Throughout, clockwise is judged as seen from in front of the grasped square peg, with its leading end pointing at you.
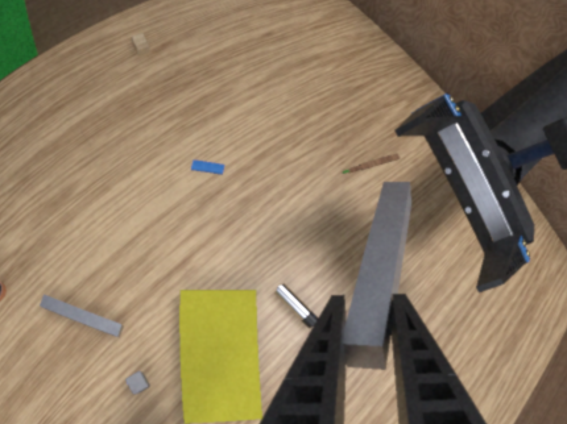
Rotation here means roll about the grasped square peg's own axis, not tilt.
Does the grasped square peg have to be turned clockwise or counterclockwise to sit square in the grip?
Counterclockwise
